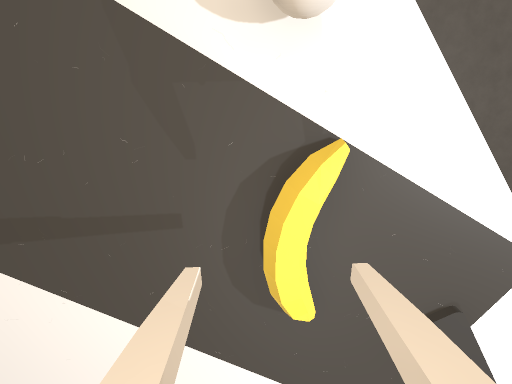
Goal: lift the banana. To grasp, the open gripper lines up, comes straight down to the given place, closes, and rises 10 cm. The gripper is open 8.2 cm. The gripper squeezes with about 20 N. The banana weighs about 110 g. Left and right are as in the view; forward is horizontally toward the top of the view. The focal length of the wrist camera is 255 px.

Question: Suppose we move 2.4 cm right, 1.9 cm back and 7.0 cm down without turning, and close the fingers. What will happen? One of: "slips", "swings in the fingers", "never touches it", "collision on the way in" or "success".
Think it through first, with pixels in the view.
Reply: Open fingertips: [247, 240] and [346, 238]
Their height above the table: 1.1 cm
Way in: clear.
The fingers overlap it by 2.0 cm from their tips.
Width at the pads: 3.6 cm
Once gripped, the pads press on it about 5° from head-on.
Weight: about 110 g
Center of mass: [295, 243], 0.8 cm horizontally from the middle of where it's gripped
The pads can hold that.
Answer: success
